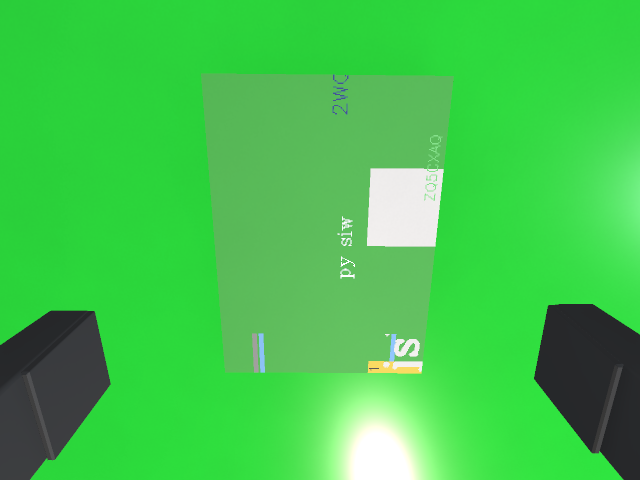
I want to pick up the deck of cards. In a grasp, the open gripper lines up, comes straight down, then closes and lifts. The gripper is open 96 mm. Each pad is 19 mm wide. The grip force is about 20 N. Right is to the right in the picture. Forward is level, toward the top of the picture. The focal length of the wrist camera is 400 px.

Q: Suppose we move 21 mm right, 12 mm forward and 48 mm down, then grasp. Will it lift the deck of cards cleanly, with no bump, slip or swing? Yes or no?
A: No
